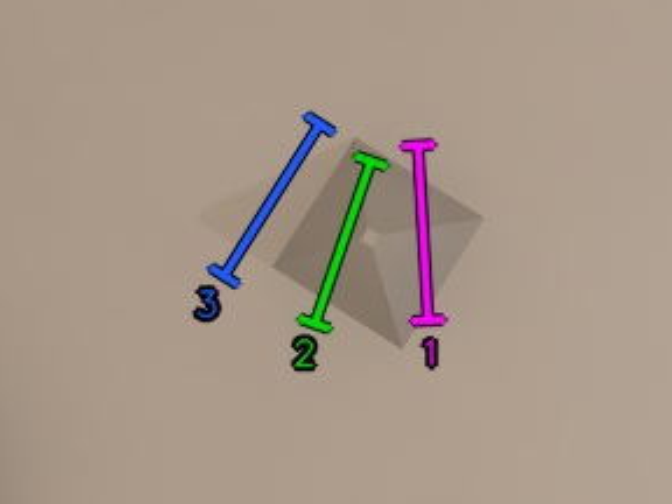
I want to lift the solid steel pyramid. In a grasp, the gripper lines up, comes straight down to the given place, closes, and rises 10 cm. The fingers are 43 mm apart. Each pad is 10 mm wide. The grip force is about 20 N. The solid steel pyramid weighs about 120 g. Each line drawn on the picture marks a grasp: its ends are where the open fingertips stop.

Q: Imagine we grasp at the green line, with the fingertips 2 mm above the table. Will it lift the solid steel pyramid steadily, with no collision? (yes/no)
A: no
